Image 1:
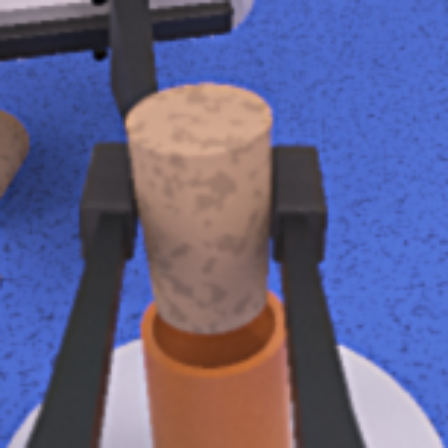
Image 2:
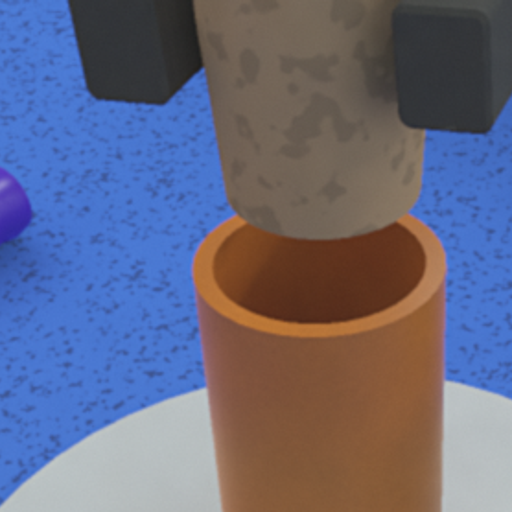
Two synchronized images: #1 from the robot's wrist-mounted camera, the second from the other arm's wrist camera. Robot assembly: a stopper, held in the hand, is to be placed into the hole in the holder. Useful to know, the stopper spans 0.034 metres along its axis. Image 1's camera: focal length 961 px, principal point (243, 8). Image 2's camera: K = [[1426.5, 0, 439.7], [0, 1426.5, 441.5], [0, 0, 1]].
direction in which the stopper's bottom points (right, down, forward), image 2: [-0.01, 0.76, 0.66]
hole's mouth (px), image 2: (319, 261)
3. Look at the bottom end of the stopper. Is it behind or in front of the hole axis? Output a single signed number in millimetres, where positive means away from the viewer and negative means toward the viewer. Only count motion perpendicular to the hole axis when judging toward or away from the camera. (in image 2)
+2
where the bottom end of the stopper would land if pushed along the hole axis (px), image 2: (326, 252)
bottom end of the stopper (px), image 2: (323, 185)
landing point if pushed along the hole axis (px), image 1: (213, 330)
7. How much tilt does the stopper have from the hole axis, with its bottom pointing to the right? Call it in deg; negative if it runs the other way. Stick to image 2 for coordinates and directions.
0
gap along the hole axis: 8 mm
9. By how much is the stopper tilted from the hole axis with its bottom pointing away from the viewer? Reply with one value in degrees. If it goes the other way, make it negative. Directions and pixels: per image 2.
0
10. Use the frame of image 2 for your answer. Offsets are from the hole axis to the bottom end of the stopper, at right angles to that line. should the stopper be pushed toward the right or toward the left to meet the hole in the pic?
toward the left
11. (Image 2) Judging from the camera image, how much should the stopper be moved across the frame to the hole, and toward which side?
1 mm toward the left
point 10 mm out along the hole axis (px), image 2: (315, 174)
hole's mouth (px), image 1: (214, 323)
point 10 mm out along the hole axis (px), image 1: (210, 276)
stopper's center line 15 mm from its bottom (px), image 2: (316, 42)
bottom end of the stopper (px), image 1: (211, 293)
